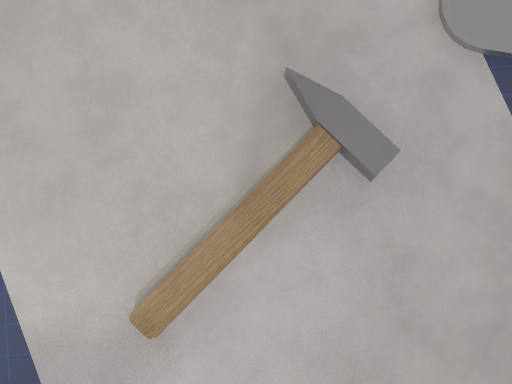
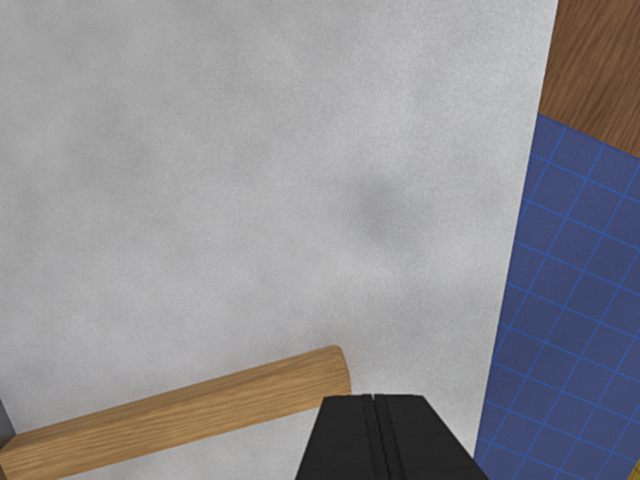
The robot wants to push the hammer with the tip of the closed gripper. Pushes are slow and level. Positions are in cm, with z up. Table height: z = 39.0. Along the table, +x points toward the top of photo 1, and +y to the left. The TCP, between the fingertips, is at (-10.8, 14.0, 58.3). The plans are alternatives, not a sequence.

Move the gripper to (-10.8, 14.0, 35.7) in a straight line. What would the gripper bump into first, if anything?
The table

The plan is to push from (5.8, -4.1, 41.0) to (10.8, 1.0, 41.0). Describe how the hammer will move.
It slides, and turns counterclockwise by about 10° (seen from above).

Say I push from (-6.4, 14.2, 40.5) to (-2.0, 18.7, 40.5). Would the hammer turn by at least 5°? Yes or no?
Yes

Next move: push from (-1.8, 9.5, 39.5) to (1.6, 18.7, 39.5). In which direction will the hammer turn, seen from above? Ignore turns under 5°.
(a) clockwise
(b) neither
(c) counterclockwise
a

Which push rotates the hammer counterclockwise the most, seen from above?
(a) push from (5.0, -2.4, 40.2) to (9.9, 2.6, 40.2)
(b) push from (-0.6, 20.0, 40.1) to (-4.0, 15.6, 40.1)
(b)

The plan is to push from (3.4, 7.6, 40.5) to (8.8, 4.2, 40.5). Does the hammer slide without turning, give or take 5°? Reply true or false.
false

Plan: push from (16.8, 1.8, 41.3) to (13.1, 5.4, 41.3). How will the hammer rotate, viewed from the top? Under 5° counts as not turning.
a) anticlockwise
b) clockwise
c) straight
a

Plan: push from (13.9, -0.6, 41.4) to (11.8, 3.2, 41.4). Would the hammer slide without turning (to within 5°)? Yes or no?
No

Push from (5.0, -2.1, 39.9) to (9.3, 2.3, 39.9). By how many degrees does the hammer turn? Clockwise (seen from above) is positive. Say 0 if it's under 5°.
0

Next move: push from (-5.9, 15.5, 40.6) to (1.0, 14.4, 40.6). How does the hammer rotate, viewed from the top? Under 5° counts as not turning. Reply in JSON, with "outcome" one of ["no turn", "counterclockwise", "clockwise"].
{"outcome": "clockwise"}
